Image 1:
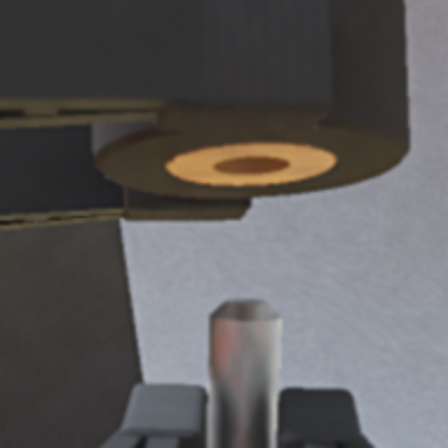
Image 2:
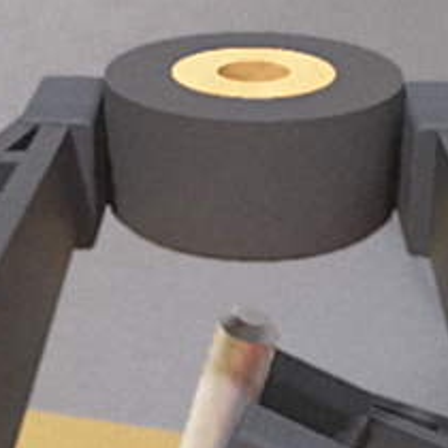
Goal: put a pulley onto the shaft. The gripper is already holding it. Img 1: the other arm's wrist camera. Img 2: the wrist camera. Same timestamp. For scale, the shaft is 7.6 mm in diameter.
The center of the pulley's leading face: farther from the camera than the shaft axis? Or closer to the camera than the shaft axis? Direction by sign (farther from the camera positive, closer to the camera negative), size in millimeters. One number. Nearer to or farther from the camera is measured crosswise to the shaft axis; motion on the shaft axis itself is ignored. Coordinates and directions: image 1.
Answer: 4.1

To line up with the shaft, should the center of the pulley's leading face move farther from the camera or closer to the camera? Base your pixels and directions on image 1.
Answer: Closer

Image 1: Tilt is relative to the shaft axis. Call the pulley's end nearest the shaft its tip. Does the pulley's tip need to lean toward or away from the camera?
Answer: It needs to lean away from the camera.

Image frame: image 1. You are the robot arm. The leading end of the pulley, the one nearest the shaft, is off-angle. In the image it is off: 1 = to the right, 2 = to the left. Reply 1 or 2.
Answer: 1

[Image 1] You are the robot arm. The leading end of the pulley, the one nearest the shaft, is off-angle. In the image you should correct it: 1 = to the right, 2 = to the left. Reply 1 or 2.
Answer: 2
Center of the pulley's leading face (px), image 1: [251, 165]
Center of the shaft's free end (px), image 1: [245, 301]
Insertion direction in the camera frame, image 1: [-0.02, 0.98, 0.21]
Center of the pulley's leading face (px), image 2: [251, 201]
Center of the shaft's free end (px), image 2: [252, 316]
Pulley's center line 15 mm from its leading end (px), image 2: [253, 78]
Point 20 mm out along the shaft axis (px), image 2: [299, 164]
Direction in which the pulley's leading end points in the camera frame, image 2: [0.00, 0.93, 0.36]
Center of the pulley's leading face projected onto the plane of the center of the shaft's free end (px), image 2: [220, 304]
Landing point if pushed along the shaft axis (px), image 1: [247, 296]

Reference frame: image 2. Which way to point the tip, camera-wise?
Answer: Toward the camera.

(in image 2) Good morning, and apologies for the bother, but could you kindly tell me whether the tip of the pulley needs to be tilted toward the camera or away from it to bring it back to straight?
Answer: Toward
